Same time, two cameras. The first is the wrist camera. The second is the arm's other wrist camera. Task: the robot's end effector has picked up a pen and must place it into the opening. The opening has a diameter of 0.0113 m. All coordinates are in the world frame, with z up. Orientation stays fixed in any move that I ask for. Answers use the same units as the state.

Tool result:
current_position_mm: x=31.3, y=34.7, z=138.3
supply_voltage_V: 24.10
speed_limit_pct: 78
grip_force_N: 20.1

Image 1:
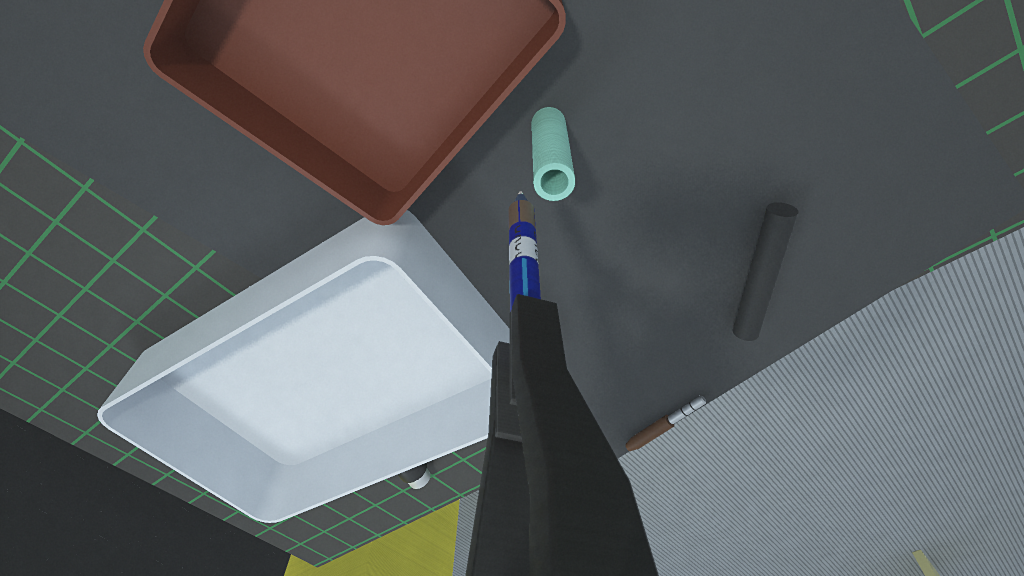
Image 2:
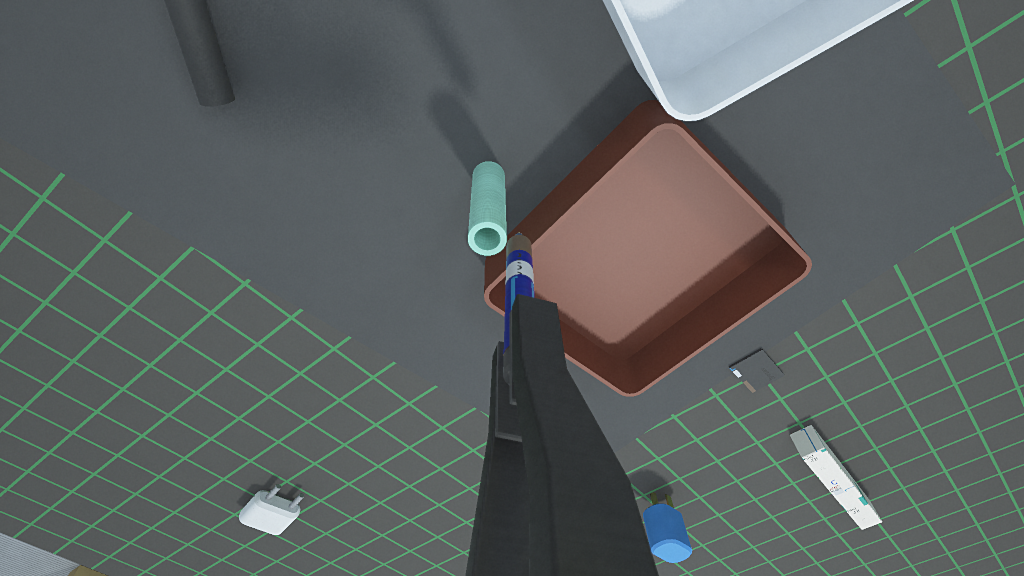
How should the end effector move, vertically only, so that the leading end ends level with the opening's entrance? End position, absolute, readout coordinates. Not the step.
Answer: x=31.3, y=34.7, z=136.7
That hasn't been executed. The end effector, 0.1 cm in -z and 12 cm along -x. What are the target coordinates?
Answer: x=-88.7, y=34.7, z=137.3
